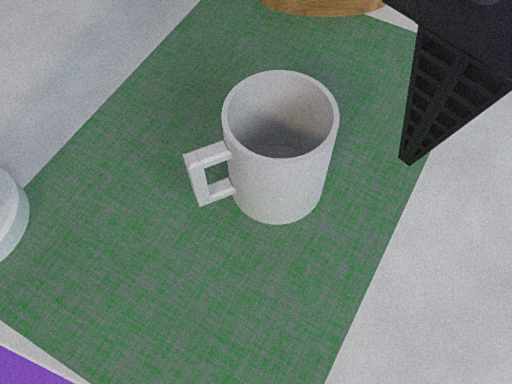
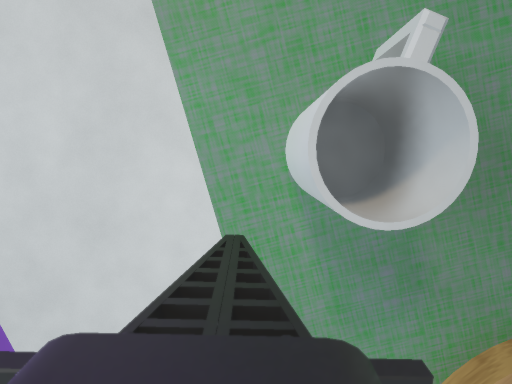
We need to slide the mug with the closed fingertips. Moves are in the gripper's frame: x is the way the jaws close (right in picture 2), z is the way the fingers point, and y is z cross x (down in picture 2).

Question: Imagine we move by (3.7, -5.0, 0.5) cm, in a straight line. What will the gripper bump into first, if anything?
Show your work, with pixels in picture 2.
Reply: Path of the gripper's tip: (234, 246) to (307, 155)
Height above the table: 5.5 cm to 5.5 cm
After 4.0 cm, a finger hits the mug at (316, 186).
Answer: The mug

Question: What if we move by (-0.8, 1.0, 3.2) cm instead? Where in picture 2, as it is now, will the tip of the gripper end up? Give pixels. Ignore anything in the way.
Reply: (224, 240)

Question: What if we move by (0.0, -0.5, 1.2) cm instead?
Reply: (235, 230)
